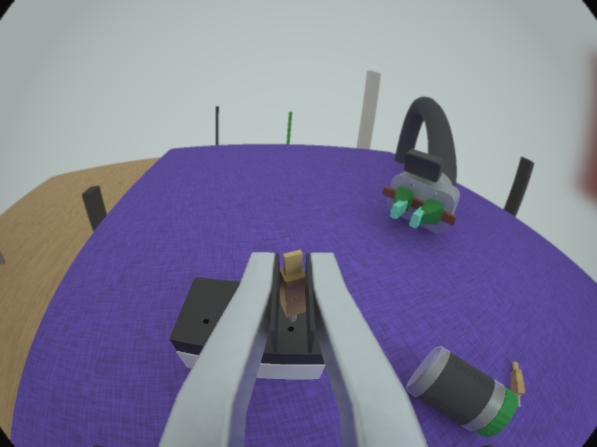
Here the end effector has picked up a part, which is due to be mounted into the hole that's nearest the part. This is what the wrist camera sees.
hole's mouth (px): x=290, y=328
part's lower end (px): x=292, y=319
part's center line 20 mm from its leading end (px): x=292, y=295
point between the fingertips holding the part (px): x=292, y=267
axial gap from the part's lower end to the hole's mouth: 11 mm
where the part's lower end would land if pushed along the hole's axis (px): x=291, y=330
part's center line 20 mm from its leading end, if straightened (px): x=295, y=292

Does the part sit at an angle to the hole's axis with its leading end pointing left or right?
right

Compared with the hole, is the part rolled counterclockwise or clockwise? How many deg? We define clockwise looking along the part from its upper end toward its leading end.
Can't tell exactly from this view: somewhere between 5.0 degrees counterclockwise and 48.0 degrees counterclockwise. I'd look again from closer, or from another side.

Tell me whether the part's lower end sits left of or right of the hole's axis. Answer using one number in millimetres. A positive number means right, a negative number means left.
0

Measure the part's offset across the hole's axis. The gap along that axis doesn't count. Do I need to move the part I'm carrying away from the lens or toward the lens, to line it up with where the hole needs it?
I need to move it away from the lens.

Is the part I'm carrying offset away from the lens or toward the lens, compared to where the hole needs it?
It's offset toward the lens.

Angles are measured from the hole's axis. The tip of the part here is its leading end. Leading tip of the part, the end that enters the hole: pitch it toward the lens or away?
Toward the lens

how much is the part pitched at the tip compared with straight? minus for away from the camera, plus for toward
-4.6°
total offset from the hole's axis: 1 mm
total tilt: 5.8 degrees
